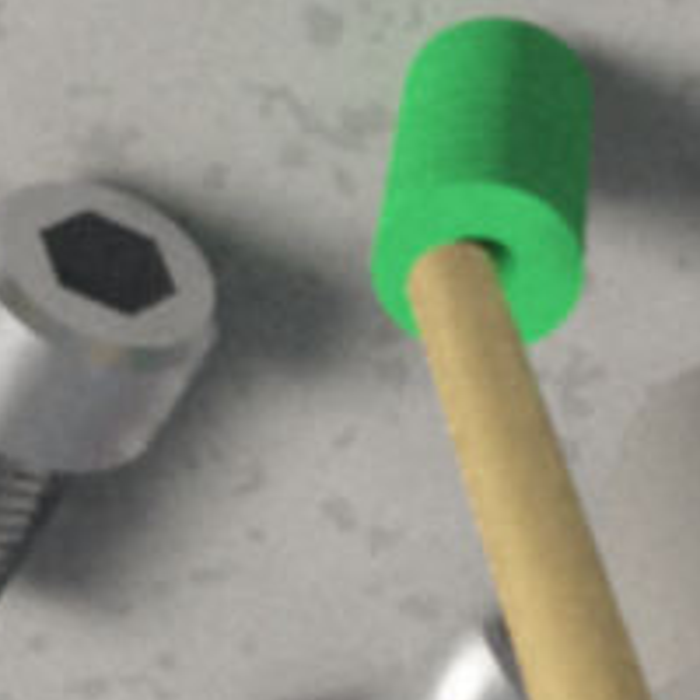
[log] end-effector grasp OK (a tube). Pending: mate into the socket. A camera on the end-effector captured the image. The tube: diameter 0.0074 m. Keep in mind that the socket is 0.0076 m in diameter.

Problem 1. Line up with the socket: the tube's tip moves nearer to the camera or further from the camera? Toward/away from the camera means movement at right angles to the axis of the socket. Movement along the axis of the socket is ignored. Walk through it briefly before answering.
Leading end at [452, 281], socket at [478, 271]
Gap along the axis ≈ 11.2 mm
Pushed straight in, it lands at [463, 202]
Its miss has a component of 67.0 px nearer to the camera
Scale that way ≈ 9.44 px/mm
Offset = 67.0 / 9.44 = 7.1 mm
Final answer: Further
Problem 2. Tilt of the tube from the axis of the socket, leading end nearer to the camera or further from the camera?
Further
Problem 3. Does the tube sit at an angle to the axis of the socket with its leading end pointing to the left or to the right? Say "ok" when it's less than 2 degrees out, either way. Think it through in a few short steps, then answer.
Leading end at [452, 281]
30 mm back along its center line: [530, 514]
If it were straight, that would be at [418, 538]
The difference has a component of 107.5 px to the right
At about 14.2 px/mm, that's 107.5 / 14.2 = 7.6 mm
Its tail end leans asin(7.6 / 30) = 15° that way, so its leading end points to the left
Final answer: Left
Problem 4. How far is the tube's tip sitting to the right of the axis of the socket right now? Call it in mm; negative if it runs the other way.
-2.0
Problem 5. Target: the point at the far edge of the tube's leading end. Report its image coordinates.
[448, 319]
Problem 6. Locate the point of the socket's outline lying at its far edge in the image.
[473, 305]
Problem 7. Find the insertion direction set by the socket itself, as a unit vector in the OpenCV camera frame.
[-0.03, -0.48, 0.88]
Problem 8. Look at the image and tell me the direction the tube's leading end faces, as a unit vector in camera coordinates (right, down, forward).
[-0.29, -0.43, 0.86]
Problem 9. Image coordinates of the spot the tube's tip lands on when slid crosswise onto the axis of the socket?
[468, 352]
